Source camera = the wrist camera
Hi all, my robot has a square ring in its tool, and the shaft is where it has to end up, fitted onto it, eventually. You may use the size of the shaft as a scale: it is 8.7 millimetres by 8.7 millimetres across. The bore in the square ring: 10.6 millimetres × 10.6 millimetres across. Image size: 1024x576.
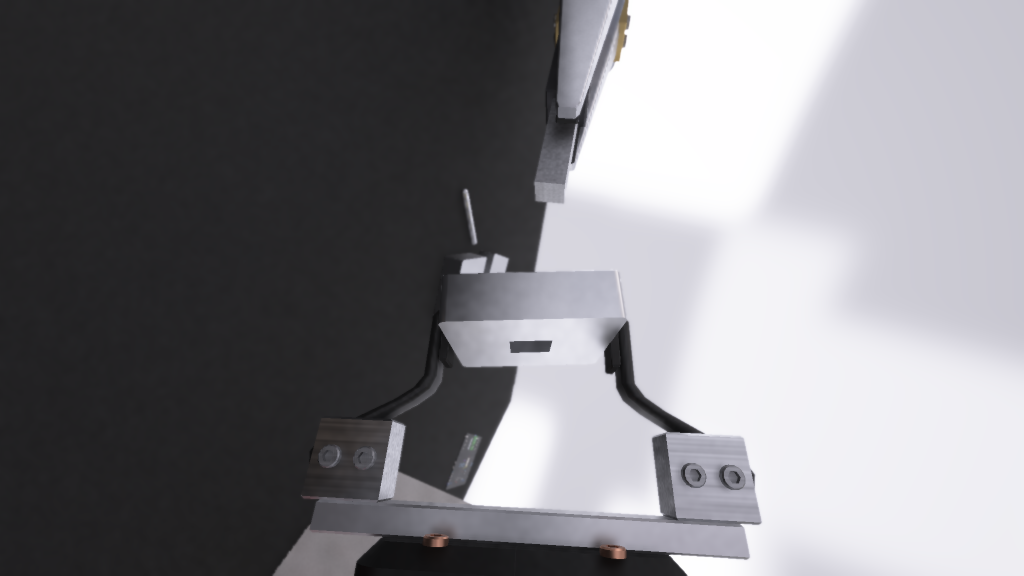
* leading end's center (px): (528, 306)
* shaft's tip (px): (549, 193)
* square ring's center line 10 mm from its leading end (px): (530, 341)
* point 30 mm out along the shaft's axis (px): (531, 284)
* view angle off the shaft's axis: 51°
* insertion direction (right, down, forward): [0.20, -0.90, 0.40]
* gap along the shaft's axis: 33.8 mm
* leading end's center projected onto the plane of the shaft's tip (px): (548, 206)
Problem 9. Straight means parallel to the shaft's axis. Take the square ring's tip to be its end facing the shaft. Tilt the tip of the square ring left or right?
Right
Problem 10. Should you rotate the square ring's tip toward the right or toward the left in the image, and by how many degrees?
Toward the right, 12°
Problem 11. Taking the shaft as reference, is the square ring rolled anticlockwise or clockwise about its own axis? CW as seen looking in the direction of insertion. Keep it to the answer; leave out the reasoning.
clockwise
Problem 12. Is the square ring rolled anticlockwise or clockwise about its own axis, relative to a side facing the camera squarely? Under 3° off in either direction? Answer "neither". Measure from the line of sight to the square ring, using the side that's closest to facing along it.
neither
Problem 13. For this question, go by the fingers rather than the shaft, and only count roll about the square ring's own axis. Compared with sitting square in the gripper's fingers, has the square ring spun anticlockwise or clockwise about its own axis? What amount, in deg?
clockwise, 1°
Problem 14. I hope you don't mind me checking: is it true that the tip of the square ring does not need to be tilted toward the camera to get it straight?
No
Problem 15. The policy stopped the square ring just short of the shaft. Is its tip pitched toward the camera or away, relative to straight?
Its tip is pitched away from the camera.
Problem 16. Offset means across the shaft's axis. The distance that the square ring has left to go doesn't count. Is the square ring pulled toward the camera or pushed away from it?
pushed
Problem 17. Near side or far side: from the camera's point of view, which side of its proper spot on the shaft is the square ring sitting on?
Far side
